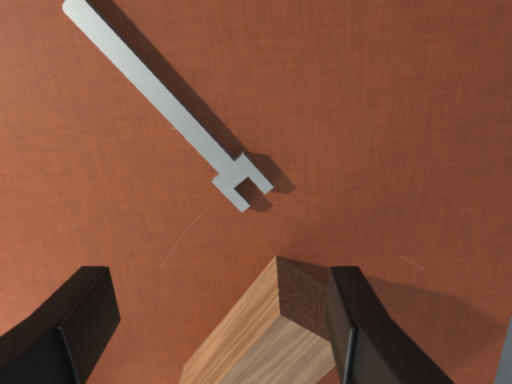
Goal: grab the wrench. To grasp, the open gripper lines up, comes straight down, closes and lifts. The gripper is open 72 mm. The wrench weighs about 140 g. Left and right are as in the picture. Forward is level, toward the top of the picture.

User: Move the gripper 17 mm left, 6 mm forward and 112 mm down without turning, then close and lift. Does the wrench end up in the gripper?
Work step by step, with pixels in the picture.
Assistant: Open fingertips: [162, 172] and [269, 172]
Their height above the table: 4 mm
Way in: a finger hits the wrench at [269, 182].
Answer: No.
